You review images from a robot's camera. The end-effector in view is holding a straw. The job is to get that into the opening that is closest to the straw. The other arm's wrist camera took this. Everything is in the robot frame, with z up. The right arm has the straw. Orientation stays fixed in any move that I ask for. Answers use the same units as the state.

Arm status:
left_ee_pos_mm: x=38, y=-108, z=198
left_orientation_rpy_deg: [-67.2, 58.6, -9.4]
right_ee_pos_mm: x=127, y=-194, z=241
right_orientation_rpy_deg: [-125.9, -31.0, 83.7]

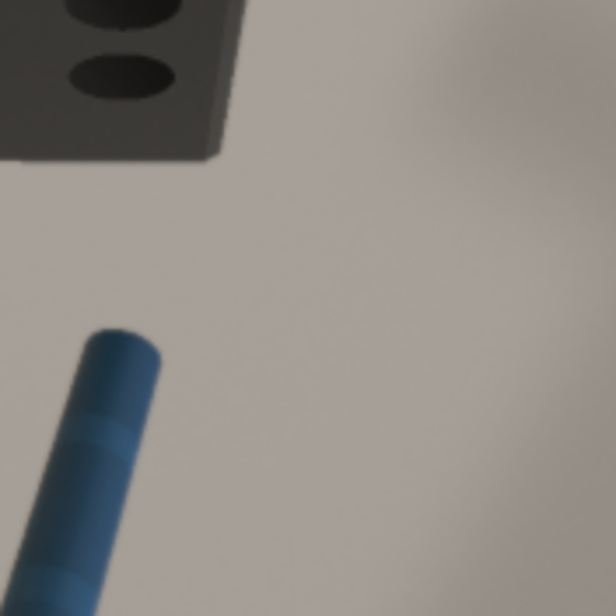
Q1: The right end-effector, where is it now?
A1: x=127, y=-194, z=241

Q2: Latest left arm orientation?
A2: [-67.2, 58.6, -9.4]
